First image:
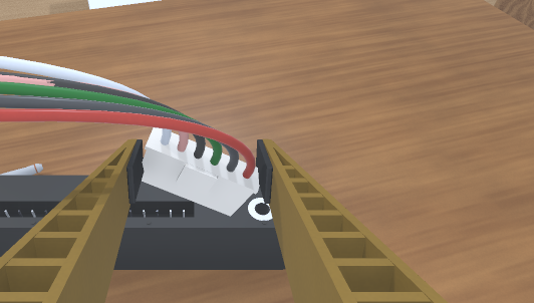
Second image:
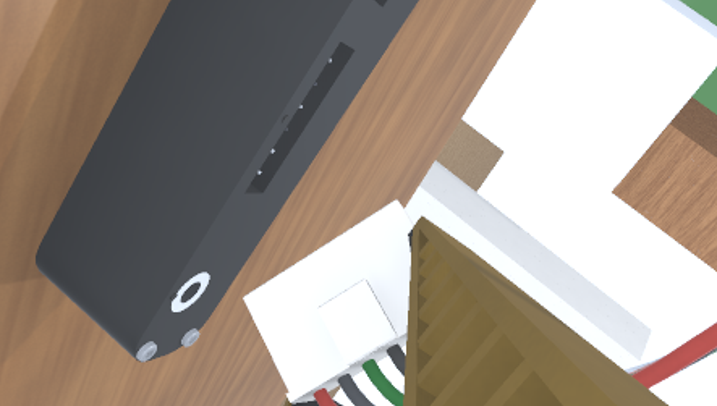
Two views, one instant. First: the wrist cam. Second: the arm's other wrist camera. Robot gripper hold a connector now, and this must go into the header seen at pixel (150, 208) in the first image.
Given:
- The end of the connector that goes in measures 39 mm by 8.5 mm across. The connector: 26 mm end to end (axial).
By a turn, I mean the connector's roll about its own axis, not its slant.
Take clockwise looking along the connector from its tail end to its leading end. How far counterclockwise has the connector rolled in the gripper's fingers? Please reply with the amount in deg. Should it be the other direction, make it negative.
-16.4
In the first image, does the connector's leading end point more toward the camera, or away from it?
Away
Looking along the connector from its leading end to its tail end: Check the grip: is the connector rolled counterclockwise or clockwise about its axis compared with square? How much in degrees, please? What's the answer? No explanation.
16.4 degrees counterclockwise
